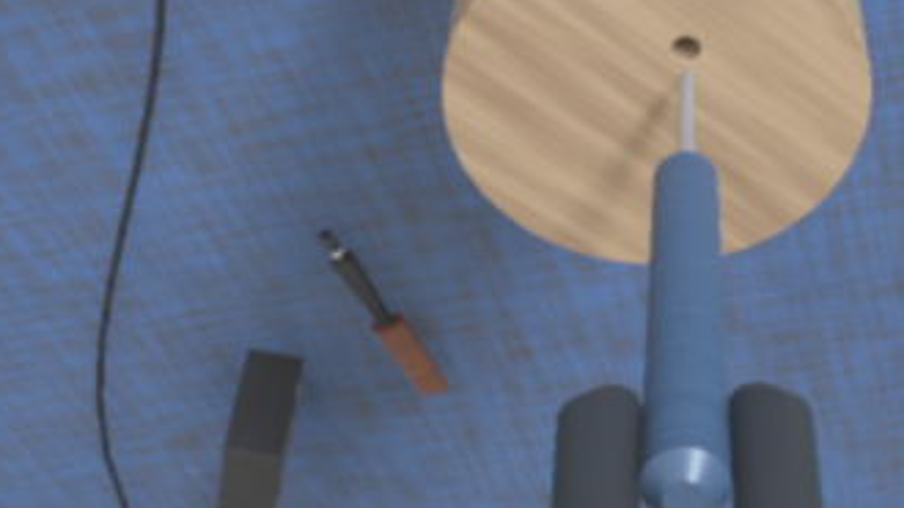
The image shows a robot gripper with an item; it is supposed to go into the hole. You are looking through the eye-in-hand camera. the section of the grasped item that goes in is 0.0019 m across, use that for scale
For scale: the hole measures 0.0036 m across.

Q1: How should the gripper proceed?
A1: Tilt the item's back end 16° away from the viewer, pivoting on its tip. Move the item 2 mm toward the viewer. Then slide it straight in.
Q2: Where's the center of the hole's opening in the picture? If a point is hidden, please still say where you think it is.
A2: (685,49)
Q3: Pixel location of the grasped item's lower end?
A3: (685,70)
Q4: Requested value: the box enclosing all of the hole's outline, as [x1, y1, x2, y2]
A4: [670, 37, 700, 62]
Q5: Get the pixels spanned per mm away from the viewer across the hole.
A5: 7.0
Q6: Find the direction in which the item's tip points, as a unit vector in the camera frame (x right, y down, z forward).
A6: [0.04, -0.51, 0.86]
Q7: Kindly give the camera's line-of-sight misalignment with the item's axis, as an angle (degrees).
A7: 20°
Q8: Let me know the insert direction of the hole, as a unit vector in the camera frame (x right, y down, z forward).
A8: [0.01, -0.73, 0.68]
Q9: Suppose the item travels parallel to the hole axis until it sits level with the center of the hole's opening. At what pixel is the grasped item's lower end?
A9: (685,61)
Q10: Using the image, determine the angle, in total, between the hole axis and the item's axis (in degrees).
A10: 16°
